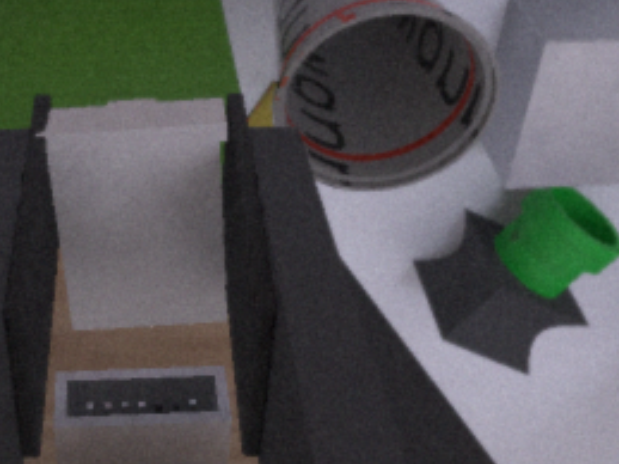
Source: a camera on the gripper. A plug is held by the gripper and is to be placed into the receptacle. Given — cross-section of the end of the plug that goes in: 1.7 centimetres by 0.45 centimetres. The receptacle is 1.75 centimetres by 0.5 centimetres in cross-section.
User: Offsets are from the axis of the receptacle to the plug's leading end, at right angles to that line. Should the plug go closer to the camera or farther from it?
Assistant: Closer

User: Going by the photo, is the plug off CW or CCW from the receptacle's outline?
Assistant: It's off 2° CW.

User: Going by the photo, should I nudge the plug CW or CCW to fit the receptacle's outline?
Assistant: Nudge it 2° CCW.

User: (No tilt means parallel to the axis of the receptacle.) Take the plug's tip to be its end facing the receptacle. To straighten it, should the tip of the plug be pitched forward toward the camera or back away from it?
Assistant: The tip should be pitched back away from the camera.

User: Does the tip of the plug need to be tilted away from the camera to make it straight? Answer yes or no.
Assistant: yes

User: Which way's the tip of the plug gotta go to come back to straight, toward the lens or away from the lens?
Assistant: Away

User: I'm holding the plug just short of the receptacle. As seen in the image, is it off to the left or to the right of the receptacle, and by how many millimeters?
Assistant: To the right, 1 mm

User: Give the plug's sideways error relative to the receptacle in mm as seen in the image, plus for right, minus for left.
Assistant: +1 mm

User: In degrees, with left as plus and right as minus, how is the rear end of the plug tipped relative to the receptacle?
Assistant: +4°
